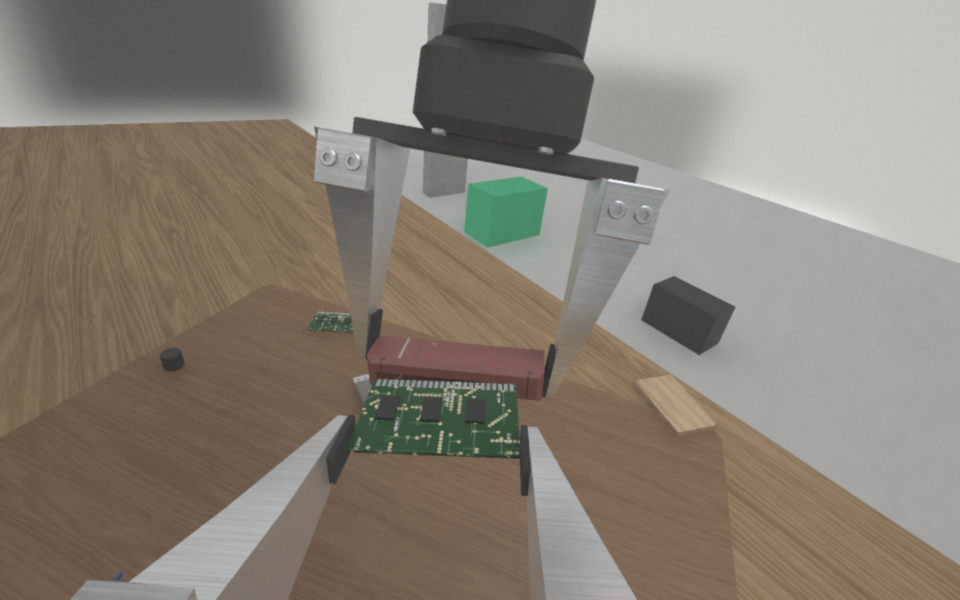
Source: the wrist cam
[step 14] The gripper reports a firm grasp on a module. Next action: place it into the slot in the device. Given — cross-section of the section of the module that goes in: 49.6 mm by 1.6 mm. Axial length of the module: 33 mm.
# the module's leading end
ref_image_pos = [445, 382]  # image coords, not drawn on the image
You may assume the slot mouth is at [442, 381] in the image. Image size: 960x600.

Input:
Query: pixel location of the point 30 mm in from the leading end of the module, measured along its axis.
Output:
[435, 446]

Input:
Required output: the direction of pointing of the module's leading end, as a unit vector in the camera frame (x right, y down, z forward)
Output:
[0.02, -0.45, 0.89]

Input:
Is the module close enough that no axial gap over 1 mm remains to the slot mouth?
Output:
no

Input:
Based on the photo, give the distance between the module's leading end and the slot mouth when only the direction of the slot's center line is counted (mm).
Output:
7.0 mm

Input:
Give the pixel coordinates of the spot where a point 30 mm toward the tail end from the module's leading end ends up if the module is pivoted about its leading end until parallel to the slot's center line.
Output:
[425, 445]

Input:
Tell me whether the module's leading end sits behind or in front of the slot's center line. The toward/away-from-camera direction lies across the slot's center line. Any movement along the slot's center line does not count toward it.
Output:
in front

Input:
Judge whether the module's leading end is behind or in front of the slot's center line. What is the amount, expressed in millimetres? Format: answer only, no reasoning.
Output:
in front, 5.2 mm

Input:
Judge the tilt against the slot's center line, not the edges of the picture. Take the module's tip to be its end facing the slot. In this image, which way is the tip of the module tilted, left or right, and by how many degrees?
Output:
Left, 5 degrees

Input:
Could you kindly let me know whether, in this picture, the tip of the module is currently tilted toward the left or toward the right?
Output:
The tip is tilted toward the left.

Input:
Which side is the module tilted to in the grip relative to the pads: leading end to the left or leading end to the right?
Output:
left

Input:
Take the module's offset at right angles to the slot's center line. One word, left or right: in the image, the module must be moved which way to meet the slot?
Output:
left

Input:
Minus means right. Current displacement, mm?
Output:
-1.1 mm

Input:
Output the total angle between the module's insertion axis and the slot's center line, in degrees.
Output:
6°
